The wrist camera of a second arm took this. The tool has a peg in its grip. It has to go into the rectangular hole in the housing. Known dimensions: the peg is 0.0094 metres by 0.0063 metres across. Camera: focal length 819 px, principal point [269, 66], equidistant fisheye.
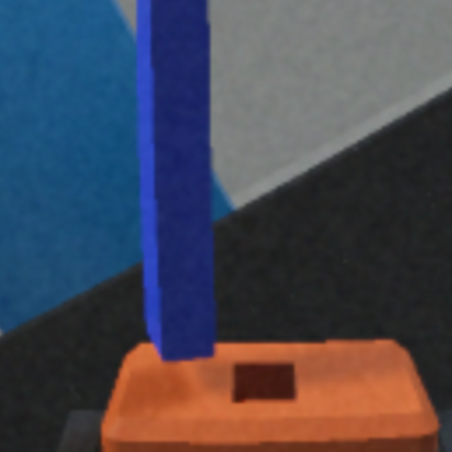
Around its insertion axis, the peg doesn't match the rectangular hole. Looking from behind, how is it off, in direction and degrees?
Counter-clockwise by 18°
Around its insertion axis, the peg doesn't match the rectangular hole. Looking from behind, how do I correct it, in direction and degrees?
Clockwise by 18°
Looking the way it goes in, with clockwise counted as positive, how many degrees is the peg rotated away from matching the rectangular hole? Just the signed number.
-18
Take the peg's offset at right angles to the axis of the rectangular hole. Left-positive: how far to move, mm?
-10 mm
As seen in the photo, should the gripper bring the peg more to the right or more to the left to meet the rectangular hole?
It should bring it more to the right.
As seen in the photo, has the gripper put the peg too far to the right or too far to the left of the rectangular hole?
It has put it too far to the left.
